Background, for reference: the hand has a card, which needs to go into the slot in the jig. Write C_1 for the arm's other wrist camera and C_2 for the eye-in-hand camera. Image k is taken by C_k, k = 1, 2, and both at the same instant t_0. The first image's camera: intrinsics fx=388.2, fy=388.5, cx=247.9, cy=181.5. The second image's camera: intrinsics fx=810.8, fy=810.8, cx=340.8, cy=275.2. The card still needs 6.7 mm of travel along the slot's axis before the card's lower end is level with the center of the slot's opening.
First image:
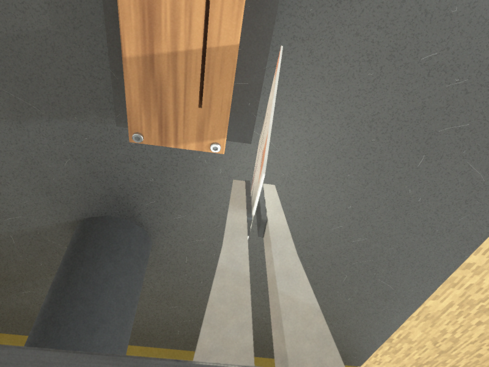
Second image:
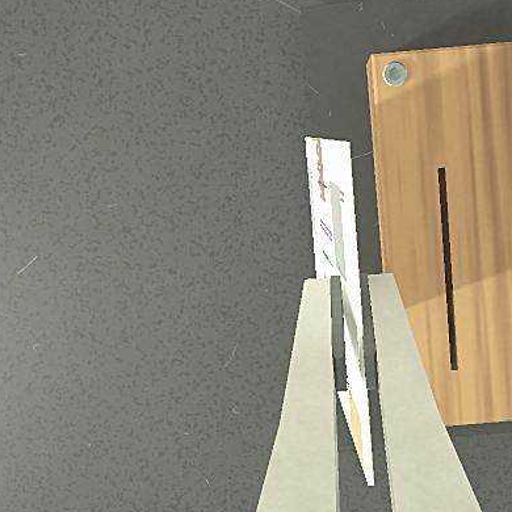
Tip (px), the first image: (270, 97)
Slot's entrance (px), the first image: (203, 59)
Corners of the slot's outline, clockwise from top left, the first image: (205, 0), (210, 1), (201, 107), (198, 106)
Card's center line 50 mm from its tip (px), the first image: (259, 163)
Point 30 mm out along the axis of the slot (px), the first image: (196, 93)
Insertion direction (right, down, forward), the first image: [0.02, -0.70, 0.72]
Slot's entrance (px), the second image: (448, 271)
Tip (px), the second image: (315, 243)
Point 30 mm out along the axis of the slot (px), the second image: (465, 294)
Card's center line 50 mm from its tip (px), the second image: (335, 278)
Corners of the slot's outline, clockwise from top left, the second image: (437, 169), (445, 169), (457, 368), (450, 368)
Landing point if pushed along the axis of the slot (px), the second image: (316, 240)
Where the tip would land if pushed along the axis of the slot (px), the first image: (269, 90)

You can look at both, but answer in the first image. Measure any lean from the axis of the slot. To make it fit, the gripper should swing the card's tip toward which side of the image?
Left

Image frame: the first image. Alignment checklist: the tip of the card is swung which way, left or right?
right

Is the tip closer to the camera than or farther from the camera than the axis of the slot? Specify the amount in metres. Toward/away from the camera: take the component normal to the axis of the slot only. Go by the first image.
Farther, 0.0132 m

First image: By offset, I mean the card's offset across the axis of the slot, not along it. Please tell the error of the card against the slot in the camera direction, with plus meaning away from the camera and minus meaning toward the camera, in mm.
+13.2 mm

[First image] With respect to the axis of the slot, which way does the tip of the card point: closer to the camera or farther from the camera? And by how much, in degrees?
Farther, 0.4 degrees

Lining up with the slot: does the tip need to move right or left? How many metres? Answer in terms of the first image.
Left, 0.0336 m

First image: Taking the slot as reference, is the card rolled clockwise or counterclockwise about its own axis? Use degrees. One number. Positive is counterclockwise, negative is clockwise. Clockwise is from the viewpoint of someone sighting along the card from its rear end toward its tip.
-0.8

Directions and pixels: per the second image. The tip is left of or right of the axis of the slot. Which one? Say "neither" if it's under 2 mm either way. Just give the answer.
Left
